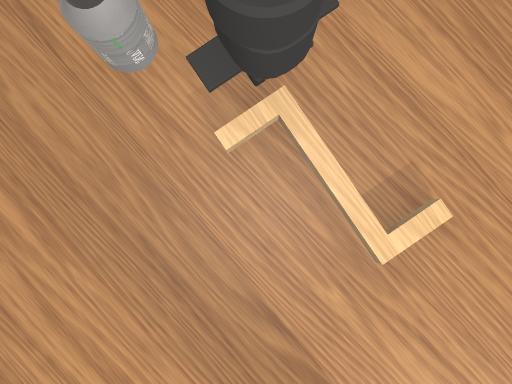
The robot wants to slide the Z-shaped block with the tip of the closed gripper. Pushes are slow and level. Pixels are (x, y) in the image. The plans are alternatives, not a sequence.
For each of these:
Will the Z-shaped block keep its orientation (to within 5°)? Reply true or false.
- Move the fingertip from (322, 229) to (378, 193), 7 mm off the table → false
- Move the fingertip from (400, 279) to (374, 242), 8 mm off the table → true
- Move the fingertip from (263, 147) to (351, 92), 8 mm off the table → false
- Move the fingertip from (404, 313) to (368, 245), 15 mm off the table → true
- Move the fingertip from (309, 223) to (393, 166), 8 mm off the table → false
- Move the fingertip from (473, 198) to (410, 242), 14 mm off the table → false
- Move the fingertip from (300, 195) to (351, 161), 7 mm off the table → true
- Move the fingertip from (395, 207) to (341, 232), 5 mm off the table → false
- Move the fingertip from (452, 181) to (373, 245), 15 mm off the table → false
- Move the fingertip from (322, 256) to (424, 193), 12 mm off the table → false
